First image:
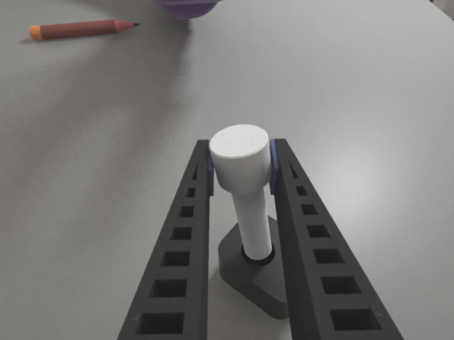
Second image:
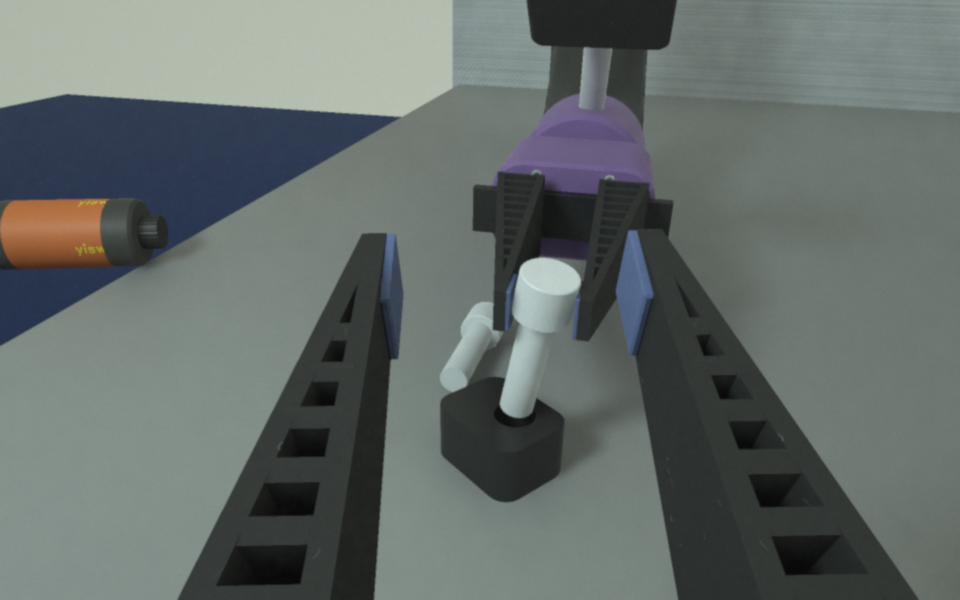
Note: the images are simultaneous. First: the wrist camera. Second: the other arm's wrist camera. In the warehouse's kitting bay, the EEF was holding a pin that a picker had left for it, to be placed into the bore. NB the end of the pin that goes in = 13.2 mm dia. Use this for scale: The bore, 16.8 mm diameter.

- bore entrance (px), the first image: (258, 250)
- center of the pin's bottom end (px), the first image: (258, 248)
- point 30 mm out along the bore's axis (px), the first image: (263, 216)
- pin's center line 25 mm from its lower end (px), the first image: (251, 213)
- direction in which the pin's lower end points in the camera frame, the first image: [0.17, 0.77, 0.62]
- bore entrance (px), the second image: (514, 414)
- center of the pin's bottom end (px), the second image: (516, 405)
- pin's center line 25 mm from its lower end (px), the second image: (528, 358)
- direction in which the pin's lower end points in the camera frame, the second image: [-0.15, 0.79, 0.59]
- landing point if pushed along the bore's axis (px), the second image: (516, 413)
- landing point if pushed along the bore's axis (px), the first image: (257, 251)
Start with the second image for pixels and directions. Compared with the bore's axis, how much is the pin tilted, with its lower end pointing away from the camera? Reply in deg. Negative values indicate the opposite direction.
10
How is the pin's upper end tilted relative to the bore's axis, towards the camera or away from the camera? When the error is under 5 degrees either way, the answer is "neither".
towards
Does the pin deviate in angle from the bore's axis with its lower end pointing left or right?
left
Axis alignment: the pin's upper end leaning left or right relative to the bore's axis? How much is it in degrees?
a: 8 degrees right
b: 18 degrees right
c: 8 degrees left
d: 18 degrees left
a
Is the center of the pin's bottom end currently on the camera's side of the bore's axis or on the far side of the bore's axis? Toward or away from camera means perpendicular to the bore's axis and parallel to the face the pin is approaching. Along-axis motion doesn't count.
far side
